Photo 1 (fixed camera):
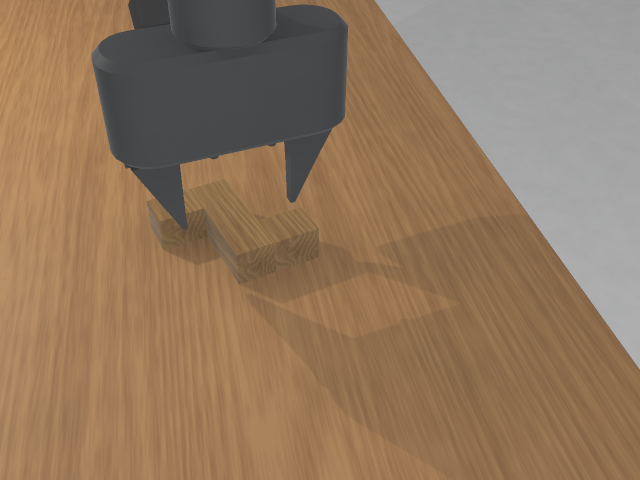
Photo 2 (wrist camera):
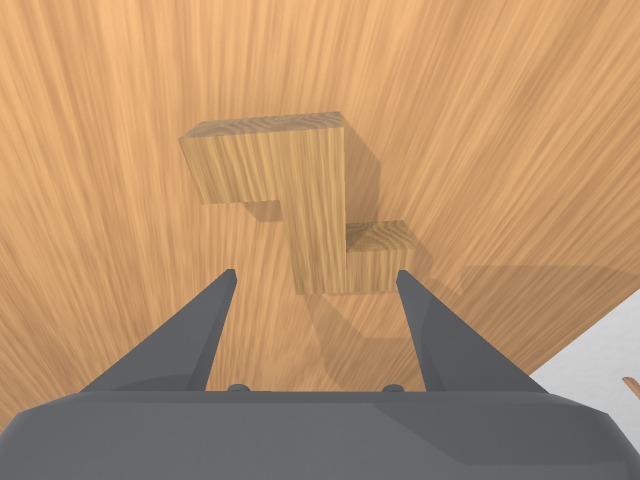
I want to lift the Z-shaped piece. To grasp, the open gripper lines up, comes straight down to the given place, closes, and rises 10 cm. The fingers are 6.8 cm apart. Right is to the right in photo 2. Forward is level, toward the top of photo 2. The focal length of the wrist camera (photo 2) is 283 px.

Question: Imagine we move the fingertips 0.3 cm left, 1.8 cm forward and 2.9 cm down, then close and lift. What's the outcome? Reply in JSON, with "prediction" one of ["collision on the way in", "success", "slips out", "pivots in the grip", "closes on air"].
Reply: {"prediction": "success"}

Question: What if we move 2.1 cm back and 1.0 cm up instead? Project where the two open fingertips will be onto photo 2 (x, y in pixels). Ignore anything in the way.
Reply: (239, 326) and (394, 327)

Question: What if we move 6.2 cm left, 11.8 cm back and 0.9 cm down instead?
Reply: (179, 391) and (278, 391)
